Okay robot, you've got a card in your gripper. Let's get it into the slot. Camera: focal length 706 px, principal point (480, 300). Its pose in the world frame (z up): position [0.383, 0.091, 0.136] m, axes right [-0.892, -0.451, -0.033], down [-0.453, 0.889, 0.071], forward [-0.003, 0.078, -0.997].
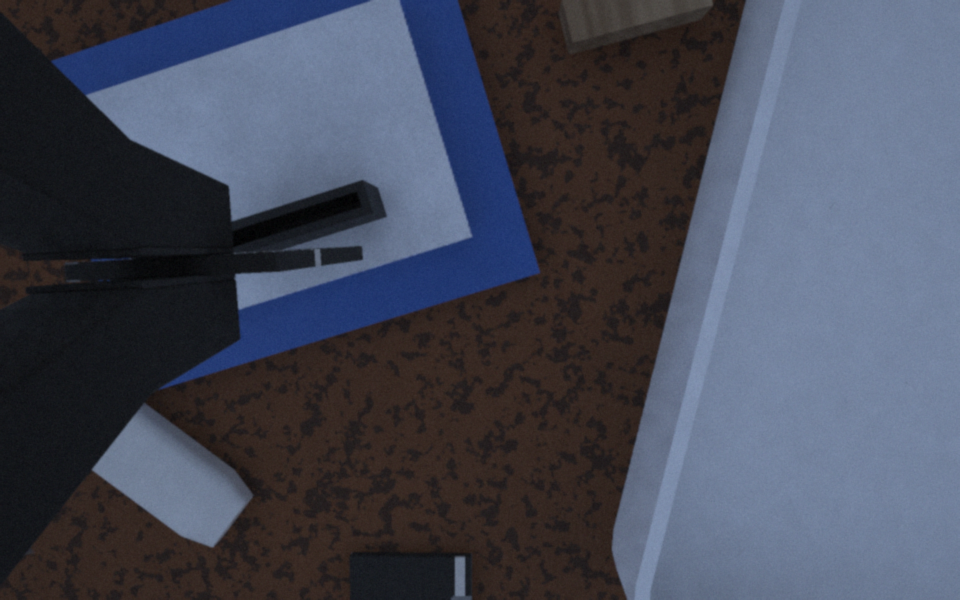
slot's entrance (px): (287, 221)
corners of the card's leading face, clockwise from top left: (209, 253), (362, 245), (363, 259), (210, 267)
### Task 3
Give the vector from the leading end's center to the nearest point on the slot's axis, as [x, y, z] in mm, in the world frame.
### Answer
[4.2, -4.1, 0.0]
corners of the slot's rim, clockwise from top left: (213, 236), (356, 191), (361, 206), (218, 252)
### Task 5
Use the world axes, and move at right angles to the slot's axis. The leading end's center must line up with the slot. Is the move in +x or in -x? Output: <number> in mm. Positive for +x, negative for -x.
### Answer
4
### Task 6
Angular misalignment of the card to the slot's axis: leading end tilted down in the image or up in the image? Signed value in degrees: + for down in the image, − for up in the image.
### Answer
-1.6
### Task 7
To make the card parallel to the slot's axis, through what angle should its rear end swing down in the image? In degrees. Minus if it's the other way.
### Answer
-1.6
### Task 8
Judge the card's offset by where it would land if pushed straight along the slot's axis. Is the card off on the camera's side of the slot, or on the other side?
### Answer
the camera's side
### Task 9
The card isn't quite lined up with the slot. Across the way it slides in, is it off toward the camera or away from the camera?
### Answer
toward
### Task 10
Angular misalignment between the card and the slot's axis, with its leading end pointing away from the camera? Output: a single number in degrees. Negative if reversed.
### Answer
-4.5
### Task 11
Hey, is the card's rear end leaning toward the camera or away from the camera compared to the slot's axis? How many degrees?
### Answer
away, 4.5 deg
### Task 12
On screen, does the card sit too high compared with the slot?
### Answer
No
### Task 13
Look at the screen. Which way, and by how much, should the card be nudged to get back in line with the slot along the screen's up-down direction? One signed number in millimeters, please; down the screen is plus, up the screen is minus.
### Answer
-5 mm
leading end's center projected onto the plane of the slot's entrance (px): (299, 256)
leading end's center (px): (285, 256)
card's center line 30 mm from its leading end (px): (178, 266)
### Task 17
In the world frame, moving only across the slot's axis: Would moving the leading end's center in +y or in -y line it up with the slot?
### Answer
-y
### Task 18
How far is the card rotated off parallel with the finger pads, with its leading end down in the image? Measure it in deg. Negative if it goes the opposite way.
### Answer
-1.1
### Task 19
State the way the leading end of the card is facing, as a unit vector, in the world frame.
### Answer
[-0.06, -0.06, -1.00]
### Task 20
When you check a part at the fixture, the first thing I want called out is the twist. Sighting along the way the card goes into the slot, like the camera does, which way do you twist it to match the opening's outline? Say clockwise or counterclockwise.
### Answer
counterclockwise
